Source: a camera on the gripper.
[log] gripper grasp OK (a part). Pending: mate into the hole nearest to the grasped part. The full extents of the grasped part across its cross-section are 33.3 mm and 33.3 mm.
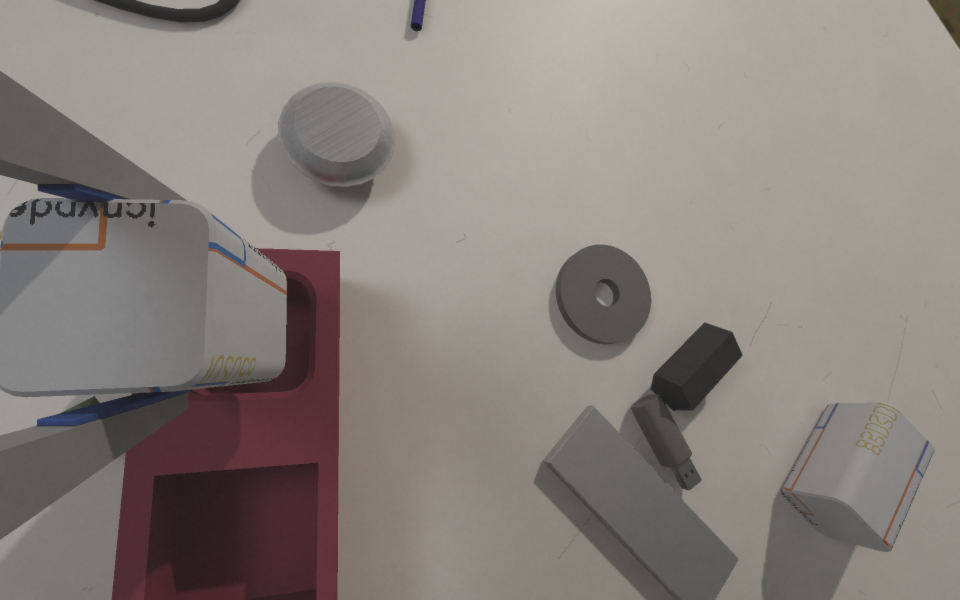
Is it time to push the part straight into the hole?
No. Swing the part's tail end 7° to the right and 5° toward the top of the picture, pivoting on its tip. Shift the part 3 mm to the right. Then guide it straight in.
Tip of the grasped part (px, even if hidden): [224, 322]
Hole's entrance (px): [246, 332]
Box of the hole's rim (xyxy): [174, 274, 310, 395]
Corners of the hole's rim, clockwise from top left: [184, 274], [310, 276], [307, 390], [174, 395]
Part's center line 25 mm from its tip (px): [184, 312]
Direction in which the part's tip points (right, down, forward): [-0.15, 0.14, 0.98]
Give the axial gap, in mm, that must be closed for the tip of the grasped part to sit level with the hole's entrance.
Can't tell exactly from nearly end-on: probably 0 to 17 mm. A side view would settle it.
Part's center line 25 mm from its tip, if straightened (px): [199, 303]
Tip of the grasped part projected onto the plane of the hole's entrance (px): [234, 330]
